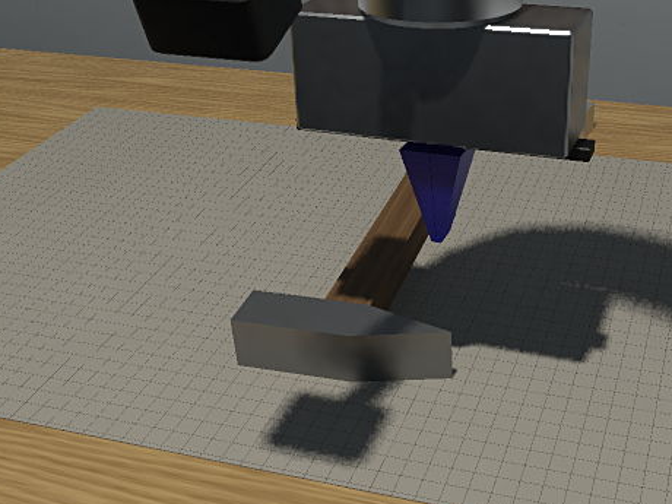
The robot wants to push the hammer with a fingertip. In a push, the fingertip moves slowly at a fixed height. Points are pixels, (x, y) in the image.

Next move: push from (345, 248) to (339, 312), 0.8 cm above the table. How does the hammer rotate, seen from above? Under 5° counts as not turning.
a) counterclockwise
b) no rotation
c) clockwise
c
